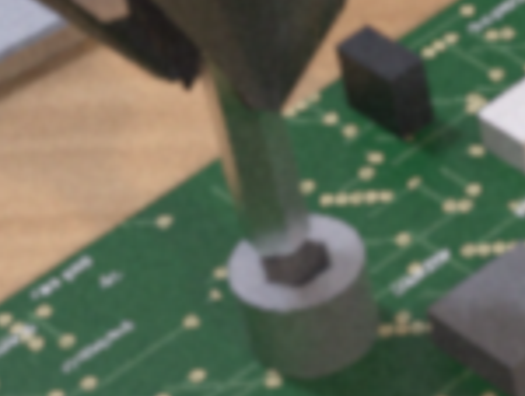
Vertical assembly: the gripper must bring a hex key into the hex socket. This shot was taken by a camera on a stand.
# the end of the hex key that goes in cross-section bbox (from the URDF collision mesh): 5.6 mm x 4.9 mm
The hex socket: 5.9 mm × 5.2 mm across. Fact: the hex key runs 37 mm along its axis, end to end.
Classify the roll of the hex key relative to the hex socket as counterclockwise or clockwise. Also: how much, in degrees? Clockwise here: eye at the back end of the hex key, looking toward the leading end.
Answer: Counterclockwise, 17°

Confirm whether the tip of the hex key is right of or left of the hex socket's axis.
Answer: Left
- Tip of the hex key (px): (278, 236)
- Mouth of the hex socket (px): (296, 262)
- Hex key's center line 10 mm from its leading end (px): (254, 143)
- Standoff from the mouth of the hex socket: 1.9 mm
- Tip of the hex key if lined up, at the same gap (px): (292, 244)
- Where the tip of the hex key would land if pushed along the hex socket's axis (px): (282, 253)
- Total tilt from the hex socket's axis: 1°
